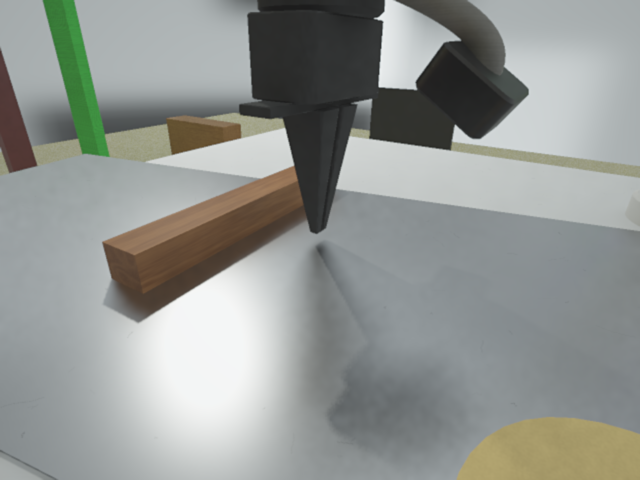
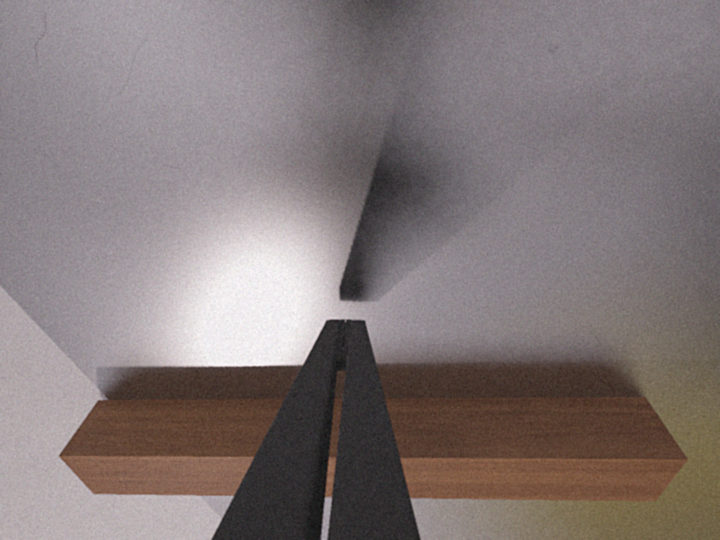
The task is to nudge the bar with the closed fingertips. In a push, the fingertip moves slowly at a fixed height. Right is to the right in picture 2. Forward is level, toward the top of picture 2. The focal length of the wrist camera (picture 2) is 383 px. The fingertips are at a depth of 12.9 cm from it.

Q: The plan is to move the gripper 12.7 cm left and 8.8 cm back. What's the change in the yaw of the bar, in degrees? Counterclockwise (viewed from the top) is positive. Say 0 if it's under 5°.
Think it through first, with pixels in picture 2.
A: The push goes from [346, 323] to [86, 453].
In picture 2, it goes mostly left.
The center of mass is at [359, 447]. Projected to the push's height, it's at [359, 434].
The push's line passes above the center of mass.
Pushing left, above the center of mass, turns it counterclockwise.
Answer: 11

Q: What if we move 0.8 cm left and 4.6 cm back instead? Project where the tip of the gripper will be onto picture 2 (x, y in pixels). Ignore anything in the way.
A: [328, 406]
